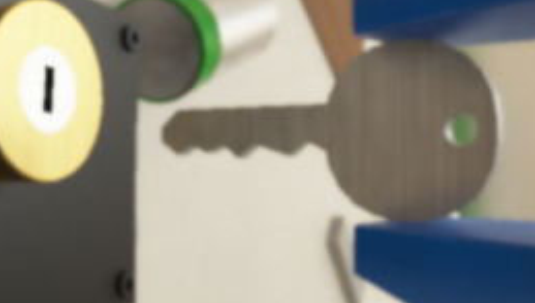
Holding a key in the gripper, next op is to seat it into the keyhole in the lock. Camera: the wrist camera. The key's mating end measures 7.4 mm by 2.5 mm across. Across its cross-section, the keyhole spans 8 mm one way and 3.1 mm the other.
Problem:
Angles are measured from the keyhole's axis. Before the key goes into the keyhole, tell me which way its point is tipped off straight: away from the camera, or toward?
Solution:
Away
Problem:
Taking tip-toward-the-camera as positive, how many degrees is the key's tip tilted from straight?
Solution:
-7 degrees
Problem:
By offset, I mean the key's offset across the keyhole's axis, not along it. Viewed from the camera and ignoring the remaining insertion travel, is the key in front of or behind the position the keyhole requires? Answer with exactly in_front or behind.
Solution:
behind
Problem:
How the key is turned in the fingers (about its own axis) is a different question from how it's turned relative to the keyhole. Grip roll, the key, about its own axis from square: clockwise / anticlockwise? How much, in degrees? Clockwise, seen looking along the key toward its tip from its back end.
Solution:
0°
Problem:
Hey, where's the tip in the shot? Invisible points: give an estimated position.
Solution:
[166, 134]
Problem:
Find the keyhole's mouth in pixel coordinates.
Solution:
[48, 89]
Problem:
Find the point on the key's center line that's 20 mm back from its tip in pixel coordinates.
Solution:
[284, 132]
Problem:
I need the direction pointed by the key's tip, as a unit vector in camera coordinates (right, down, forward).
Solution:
[-0.88, 0.00, 0.47]
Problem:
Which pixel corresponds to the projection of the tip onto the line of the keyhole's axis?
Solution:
[144, 78]
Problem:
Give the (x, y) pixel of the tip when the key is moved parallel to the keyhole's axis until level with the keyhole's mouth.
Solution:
[72, 140]
